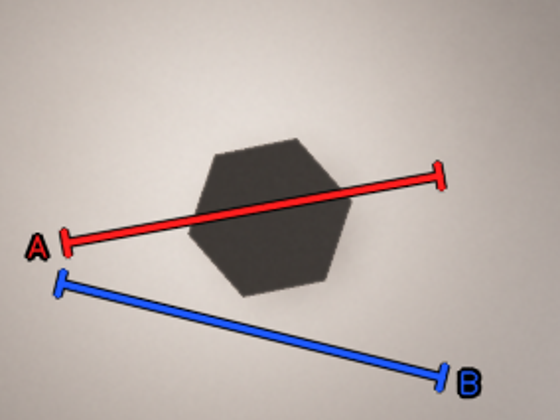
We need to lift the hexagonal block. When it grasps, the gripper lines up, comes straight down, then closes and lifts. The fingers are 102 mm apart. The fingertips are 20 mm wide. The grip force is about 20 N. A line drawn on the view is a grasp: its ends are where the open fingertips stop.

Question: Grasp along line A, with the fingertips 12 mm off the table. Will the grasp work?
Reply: Yes
